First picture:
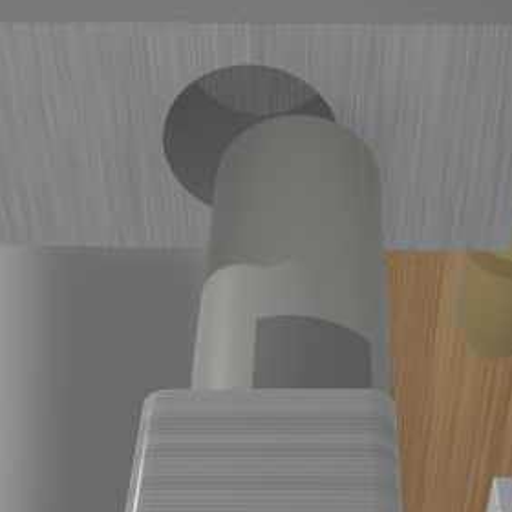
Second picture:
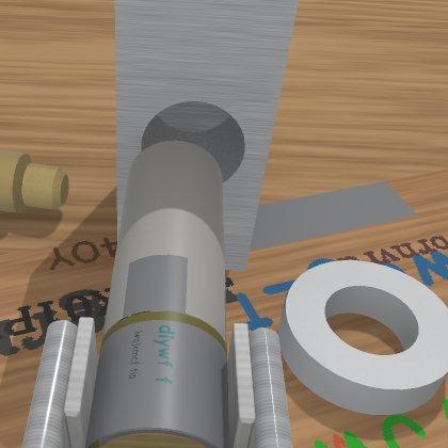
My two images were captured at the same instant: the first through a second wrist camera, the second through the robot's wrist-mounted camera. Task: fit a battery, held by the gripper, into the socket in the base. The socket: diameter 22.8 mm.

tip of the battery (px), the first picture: (298, 184)
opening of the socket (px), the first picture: (251, 145)
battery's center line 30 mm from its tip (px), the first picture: (293, 348)
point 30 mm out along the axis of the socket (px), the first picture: (237, 299)
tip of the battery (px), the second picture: (175, 180)
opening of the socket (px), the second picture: (192, 149)
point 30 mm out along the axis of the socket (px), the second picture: (191, 238)
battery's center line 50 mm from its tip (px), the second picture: (163, 358)
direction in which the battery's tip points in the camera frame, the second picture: [0.05, -0.71, 0.70]
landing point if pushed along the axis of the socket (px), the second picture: (175, 171)
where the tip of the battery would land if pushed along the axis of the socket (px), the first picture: (299, 168)
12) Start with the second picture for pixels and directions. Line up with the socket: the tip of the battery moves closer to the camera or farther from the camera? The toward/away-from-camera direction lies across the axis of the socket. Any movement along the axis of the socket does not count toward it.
closer
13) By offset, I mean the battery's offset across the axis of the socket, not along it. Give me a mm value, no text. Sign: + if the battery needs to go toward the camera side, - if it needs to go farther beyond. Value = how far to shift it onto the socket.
6.0
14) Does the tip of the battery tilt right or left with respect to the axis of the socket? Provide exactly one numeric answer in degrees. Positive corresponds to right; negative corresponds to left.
1
